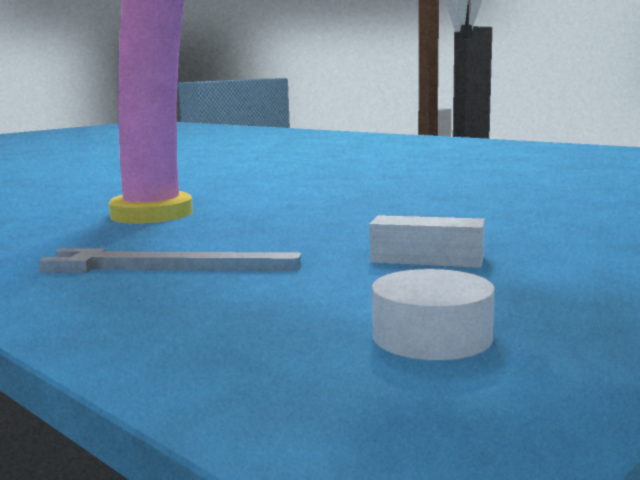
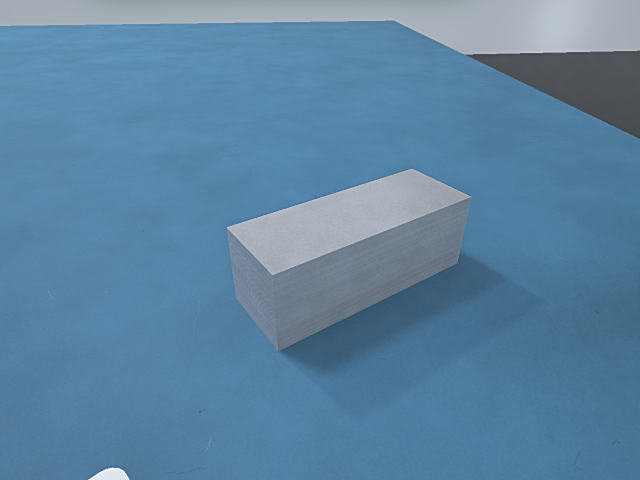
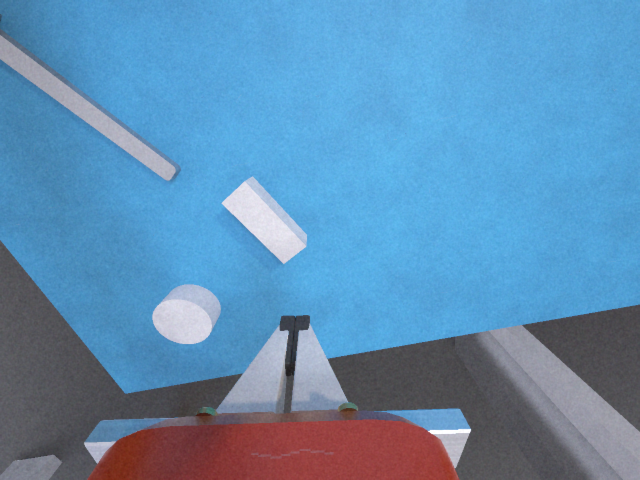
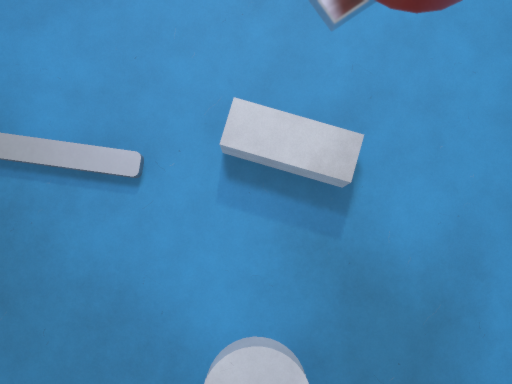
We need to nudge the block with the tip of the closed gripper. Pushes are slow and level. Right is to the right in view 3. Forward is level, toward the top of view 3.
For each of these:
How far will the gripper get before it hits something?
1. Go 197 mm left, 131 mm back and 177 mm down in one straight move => About 239 mm
